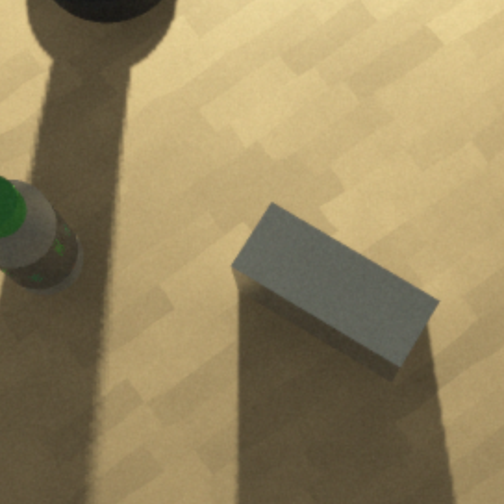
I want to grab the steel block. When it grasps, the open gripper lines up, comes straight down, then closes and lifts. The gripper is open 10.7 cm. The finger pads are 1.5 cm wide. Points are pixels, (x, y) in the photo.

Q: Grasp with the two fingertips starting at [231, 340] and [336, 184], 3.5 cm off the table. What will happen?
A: It swings in the fingers, since they grip too far from its center of mass.
